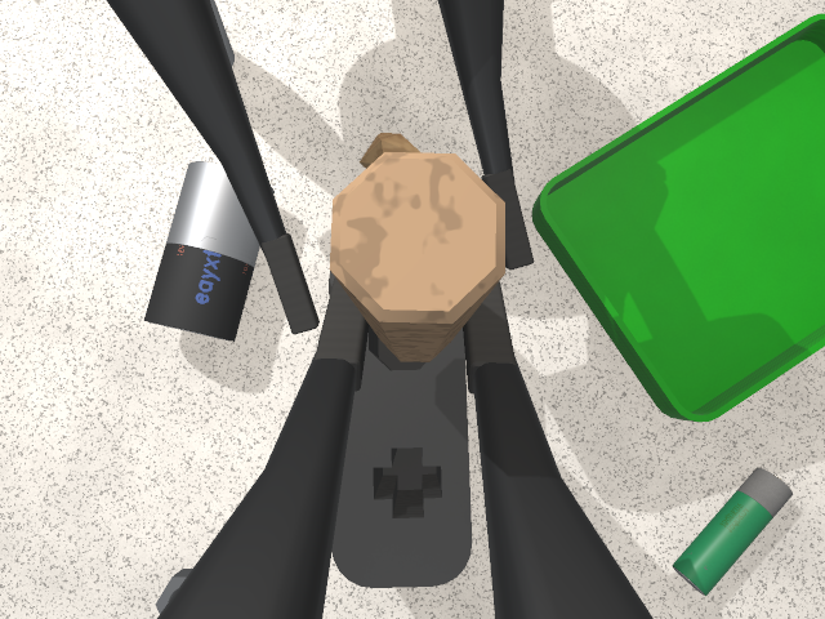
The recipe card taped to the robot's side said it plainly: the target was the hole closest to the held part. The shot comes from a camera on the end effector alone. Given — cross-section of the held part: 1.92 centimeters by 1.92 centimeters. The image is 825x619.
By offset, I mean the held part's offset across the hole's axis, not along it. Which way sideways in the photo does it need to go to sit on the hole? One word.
left
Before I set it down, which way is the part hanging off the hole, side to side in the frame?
Right
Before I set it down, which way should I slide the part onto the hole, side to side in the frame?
Left
